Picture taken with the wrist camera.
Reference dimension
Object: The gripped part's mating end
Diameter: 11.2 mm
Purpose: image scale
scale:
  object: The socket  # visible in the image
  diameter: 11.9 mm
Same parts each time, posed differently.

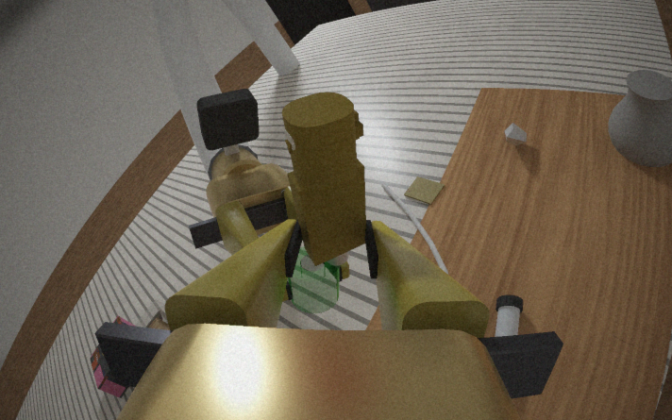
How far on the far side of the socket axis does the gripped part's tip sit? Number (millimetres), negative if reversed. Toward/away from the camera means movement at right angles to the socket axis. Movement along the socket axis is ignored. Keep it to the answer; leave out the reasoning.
0.4
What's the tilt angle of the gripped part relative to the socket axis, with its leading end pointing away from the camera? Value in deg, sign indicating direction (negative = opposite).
9
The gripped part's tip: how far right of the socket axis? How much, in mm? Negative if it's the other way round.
11.7
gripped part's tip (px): x=337, y=256
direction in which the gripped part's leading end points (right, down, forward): [0.08, 0.64, 0.76]

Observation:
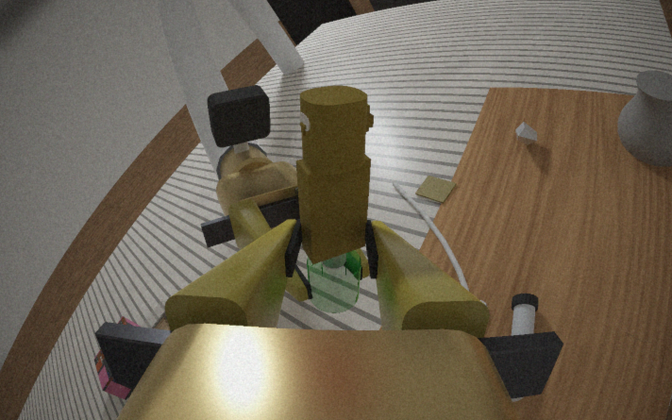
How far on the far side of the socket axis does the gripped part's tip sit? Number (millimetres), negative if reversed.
0.0
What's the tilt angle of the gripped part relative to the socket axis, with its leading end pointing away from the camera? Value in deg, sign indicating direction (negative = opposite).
0
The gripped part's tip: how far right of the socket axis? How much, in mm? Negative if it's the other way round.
0.0
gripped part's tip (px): x=333, y=260
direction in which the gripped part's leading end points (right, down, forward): [0.00, 0.76, 0.65]

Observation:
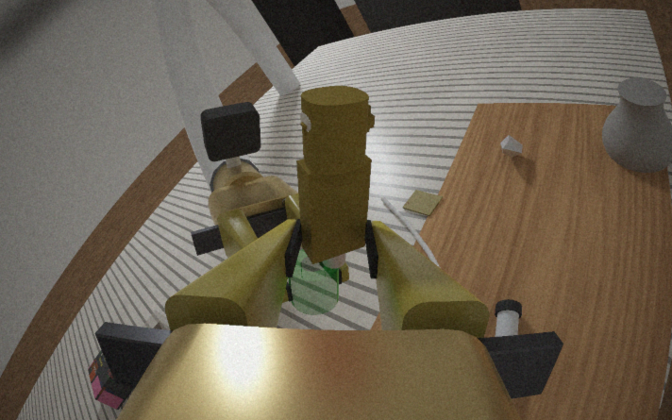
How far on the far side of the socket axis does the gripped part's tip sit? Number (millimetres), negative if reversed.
-4.4
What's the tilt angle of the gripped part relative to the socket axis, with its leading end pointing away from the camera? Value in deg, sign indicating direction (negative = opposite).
4
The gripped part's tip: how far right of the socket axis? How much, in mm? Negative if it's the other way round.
10.0
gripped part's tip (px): x=333, y=260
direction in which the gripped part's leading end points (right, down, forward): [-0.01, 0.76, 0.65]

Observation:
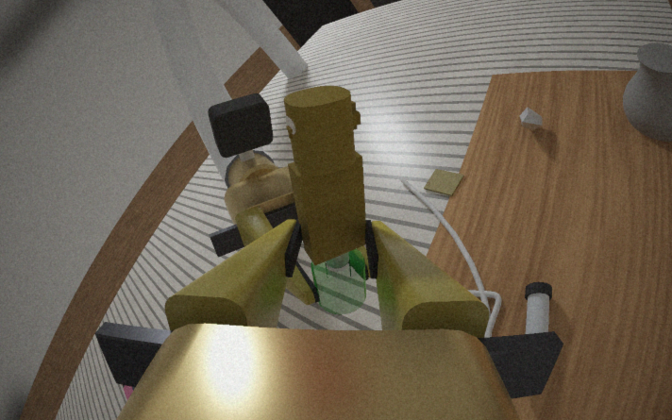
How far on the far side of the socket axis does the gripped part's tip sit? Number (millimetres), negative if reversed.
0.2
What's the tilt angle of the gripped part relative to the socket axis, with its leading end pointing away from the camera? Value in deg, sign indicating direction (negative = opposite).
0
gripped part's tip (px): x=337, y=260
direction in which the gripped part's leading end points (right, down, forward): [0.09, 0.76, 0.65]

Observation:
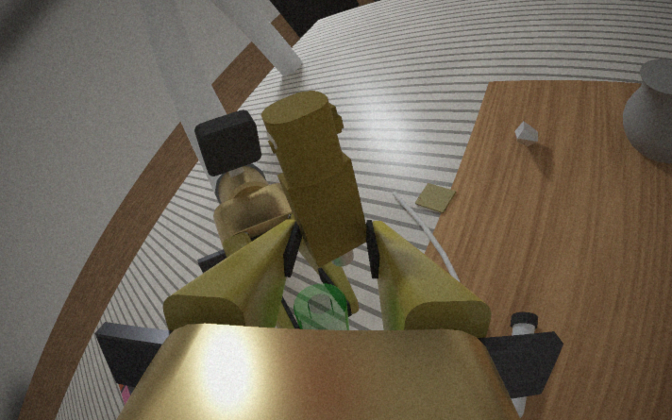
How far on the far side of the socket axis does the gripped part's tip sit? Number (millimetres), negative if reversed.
13.2
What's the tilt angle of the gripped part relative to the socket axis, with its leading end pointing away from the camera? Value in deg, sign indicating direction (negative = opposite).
2
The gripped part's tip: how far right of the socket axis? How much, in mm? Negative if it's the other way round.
14.0
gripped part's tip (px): x=342, y=257
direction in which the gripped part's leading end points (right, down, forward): [0.21, 0.68, 0.70]
